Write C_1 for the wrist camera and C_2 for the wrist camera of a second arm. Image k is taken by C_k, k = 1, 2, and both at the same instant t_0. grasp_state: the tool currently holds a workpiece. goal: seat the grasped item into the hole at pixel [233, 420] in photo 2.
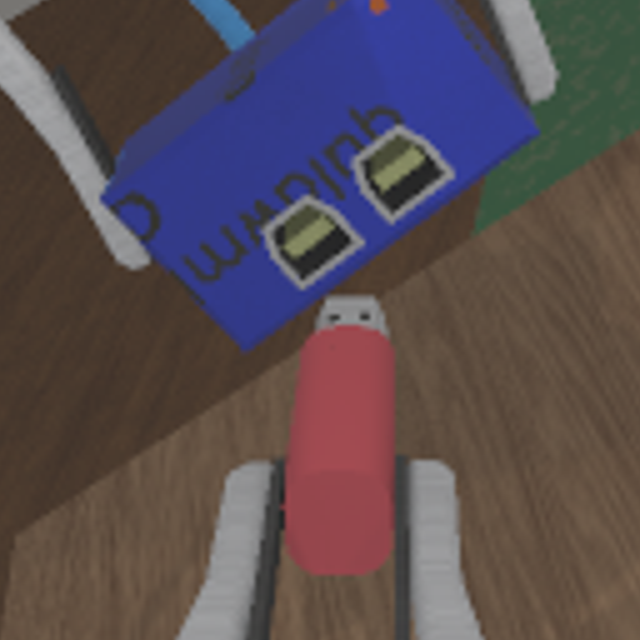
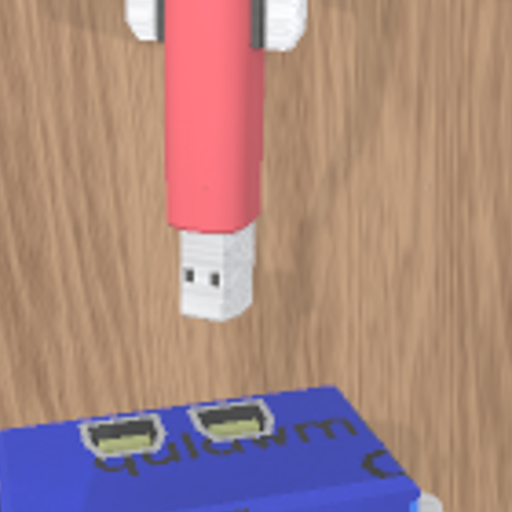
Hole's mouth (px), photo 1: (308, 239)
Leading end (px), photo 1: (351, 324)
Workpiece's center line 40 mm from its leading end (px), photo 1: (338, 518)
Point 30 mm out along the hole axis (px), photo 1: (303, 350)
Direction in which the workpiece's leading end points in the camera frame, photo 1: [0.01, -0.43, 0.90]
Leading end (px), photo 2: (212, 309)
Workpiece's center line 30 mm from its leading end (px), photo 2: (215, 70)
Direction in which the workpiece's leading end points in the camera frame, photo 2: [-0.01, 0.90, 0.43]
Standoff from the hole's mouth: 12.4 mm
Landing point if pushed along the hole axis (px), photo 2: (215, 395)
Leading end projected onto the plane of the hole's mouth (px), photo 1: (351, 280)
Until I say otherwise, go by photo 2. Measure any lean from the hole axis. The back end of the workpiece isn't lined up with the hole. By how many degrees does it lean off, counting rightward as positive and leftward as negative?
+2.1°
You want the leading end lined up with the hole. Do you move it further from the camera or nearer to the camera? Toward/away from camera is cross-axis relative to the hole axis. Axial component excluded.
Nearer
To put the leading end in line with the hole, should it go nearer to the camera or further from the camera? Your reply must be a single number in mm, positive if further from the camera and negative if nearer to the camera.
-7.2
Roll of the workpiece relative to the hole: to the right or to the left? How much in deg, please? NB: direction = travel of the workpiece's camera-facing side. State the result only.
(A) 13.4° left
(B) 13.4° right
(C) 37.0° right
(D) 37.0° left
D
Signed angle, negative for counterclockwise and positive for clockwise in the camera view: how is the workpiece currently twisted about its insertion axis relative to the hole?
37.0°
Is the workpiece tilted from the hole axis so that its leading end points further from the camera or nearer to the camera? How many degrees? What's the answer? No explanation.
Further, 0.6°
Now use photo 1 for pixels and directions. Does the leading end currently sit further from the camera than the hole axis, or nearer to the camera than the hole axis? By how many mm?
Further, 5.4 mm
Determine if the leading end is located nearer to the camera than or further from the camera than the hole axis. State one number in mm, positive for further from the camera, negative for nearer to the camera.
5.4
